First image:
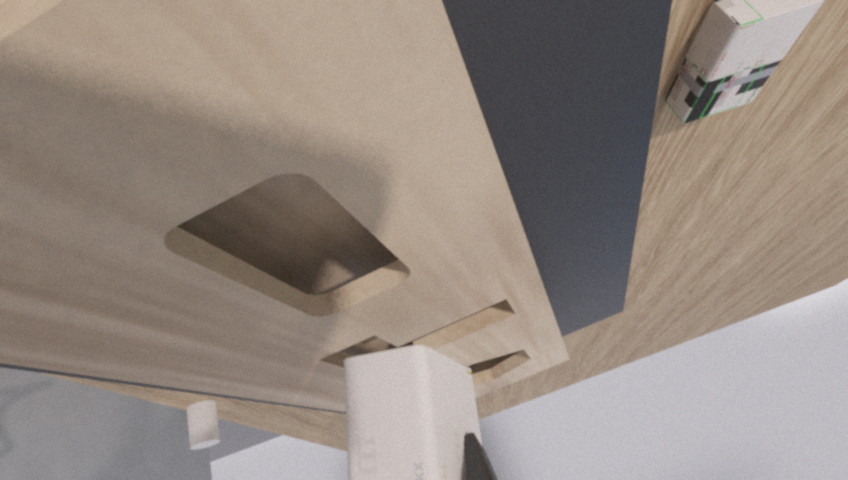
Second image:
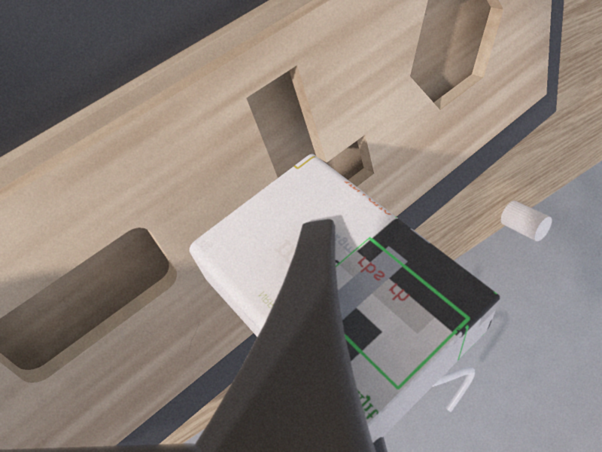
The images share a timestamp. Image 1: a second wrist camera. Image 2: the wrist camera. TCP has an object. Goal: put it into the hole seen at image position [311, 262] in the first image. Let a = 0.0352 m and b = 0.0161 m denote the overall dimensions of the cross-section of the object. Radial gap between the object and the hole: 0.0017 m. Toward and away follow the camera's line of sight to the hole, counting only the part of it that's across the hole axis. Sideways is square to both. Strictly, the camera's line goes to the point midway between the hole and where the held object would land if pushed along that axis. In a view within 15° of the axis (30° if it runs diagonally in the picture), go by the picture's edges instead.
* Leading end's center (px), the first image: x=414, y=364
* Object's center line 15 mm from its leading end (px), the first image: x=422, y=441
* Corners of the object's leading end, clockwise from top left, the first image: x=339, y=358, x=422, y=342, x=472, y=368, x=409, y=379
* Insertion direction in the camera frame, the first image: [-0.32, -0.83, 0.47]
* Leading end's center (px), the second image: x=260, y=217
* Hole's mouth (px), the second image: x=88, y=305
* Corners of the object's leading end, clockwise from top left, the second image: x=185, y=246, x=313, y=149, x=321, y=194, x=208, y=283
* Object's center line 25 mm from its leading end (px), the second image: x=335, y=287
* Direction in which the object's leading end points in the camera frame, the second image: [-0.65, -0.57, 0.51]
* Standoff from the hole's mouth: 8.5 mm
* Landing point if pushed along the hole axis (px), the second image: x=241, y=202
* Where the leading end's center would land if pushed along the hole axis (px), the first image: x=402, y=327
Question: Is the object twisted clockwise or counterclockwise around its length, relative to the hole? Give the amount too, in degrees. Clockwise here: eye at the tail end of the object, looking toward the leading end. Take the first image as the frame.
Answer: Counterclockwise, 1°
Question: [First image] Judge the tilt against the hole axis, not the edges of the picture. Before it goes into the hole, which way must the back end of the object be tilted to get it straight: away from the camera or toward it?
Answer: The back end must be tilted 5° toward the camera.
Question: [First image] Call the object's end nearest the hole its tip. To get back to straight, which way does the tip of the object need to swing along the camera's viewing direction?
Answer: Away from the camera
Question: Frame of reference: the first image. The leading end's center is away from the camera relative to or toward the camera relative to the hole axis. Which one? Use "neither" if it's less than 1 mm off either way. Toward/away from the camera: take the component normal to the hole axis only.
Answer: Away
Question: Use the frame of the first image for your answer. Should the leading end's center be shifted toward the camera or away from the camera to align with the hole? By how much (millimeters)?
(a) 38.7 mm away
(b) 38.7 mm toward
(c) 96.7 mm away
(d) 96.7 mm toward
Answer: b
